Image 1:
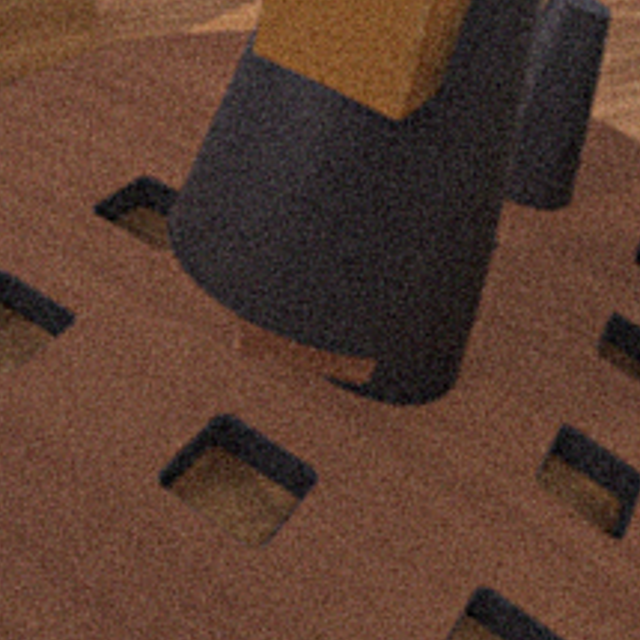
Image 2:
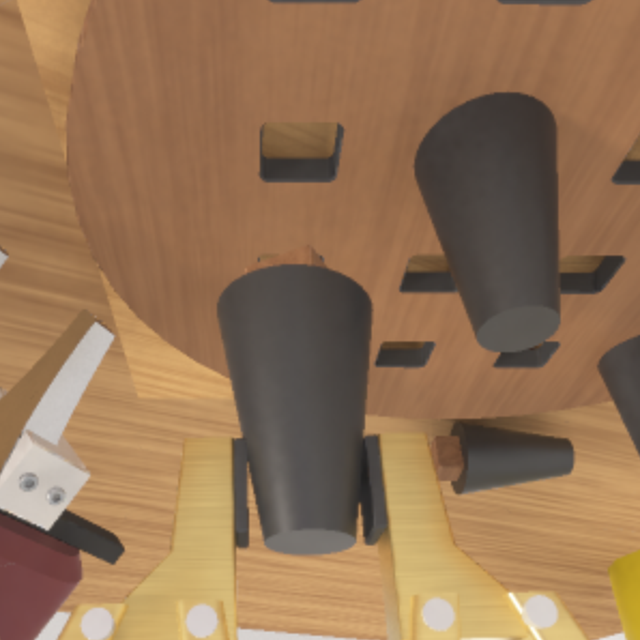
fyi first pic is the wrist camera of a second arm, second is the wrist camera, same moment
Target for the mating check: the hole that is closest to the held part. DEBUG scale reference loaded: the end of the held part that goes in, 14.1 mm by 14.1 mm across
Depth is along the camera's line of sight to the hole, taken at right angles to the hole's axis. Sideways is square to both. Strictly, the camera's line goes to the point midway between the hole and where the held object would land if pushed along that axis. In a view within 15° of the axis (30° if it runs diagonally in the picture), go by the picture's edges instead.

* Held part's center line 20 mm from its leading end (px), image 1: (358, 168)
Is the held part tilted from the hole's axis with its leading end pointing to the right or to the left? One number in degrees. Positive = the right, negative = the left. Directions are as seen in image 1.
0
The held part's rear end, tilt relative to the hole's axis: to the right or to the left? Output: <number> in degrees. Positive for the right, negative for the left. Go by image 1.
0
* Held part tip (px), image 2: (292, 274)
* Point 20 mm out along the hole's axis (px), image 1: (278, 372)
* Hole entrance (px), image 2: (300, 154)
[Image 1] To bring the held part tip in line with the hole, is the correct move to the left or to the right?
Left
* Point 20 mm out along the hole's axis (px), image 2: (303, 228)
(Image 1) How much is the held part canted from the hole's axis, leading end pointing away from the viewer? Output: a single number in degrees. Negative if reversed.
-2
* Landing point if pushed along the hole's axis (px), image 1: (240, 493)
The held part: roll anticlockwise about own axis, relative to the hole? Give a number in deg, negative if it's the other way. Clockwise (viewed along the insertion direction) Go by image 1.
28
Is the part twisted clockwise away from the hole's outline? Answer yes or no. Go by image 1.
No
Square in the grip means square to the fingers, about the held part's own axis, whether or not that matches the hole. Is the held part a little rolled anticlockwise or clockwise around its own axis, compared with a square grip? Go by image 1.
Anticlockwise
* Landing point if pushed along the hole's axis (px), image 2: (289, 159)
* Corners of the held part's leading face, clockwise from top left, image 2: (245, 266), (310, 244), (337, 281), (276, 300)
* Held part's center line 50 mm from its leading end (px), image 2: (309, 525)
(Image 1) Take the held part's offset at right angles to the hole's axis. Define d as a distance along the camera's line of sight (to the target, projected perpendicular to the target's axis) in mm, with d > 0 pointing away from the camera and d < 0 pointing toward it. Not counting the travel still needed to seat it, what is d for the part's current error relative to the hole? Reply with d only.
-2.6
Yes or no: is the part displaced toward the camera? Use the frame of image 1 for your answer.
Yes
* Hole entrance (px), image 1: (240, 476)
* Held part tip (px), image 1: (302, 327)
